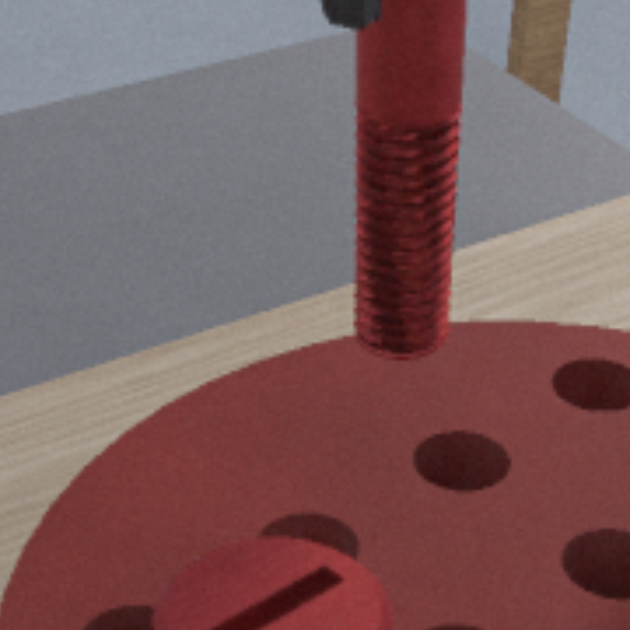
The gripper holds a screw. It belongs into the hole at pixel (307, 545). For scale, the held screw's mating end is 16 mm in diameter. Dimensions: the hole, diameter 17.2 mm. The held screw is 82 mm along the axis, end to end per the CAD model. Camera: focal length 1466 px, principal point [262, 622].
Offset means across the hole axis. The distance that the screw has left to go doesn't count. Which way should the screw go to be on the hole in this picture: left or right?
left
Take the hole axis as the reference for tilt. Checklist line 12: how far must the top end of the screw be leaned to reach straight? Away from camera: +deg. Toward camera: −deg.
2°
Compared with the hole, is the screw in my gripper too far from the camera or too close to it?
It's too far from the camera.
